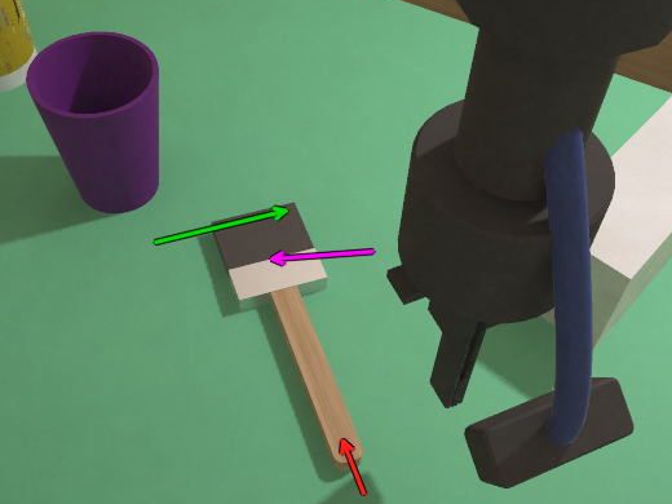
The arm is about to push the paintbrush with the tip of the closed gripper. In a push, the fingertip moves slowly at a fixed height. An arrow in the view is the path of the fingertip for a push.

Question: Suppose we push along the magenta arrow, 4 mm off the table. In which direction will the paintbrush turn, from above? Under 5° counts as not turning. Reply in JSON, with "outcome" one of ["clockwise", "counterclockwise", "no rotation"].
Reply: {"outcome": "counterclockwise"}
